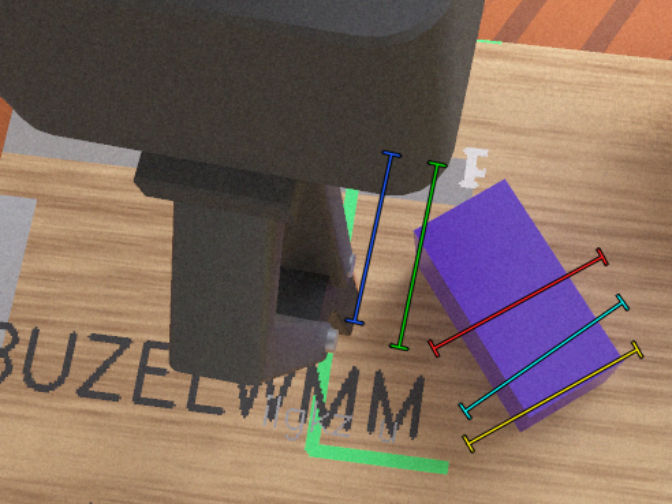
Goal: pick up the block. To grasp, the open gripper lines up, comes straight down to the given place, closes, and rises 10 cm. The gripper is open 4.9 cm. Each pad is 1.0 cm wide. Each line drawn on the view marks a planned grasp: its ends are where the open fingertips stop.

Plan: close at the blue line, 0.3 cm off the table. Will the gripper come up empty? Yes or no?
Yes
